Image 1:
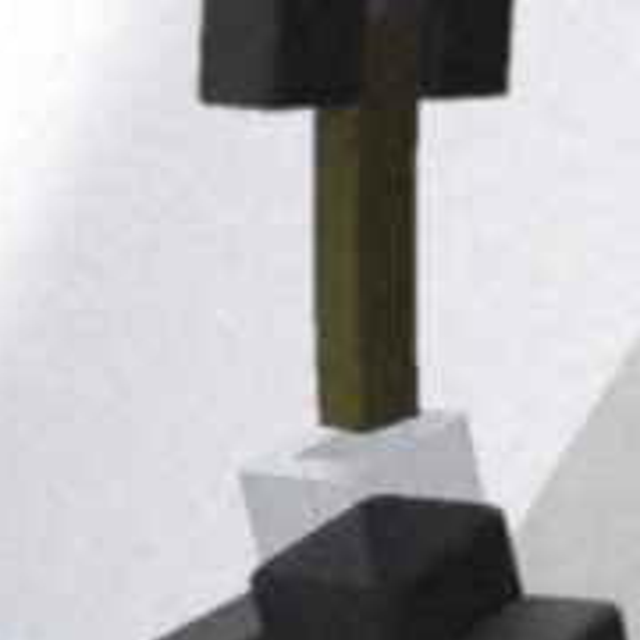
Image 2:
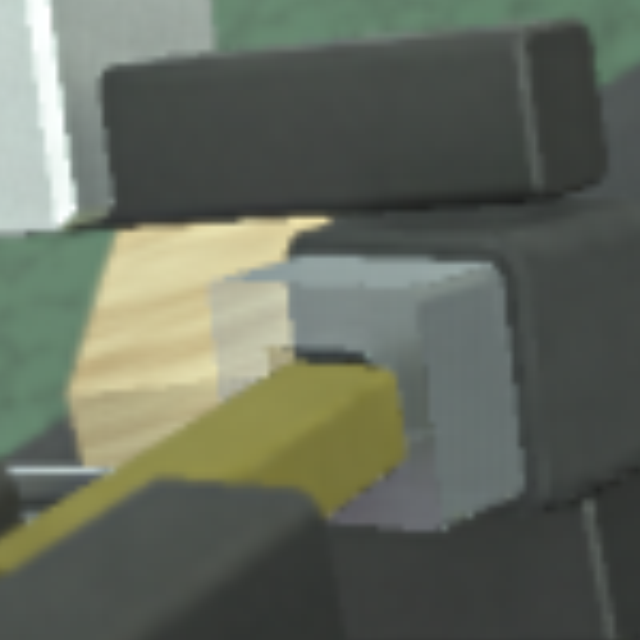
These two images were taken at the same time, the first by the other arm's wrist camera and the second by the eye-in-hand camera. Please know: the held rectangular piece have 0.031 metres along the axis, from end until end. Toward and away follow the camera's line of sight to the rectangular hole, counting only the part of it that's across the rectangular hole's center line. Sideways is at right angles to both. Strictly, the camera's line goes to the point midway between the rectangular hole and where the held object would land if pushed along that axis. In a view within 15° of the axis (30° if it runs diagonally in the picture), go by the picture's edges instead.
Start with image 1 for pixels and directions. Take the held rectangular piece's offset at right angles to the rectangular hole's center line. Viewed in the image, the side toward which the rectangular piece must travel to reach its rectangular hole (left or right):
Left
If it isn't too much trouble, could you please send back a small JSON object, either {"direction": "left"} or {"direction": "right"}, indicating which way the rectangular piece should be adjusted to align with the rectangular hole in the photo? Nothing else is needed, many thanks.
{"direction": "left"}
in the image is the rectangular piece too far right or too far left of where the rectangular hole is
too far right
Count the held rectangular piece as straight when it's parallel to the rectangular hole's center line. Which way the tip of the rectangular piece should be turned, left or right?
It should be turned to the right.
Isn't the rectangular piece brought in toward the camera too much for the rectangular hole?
No
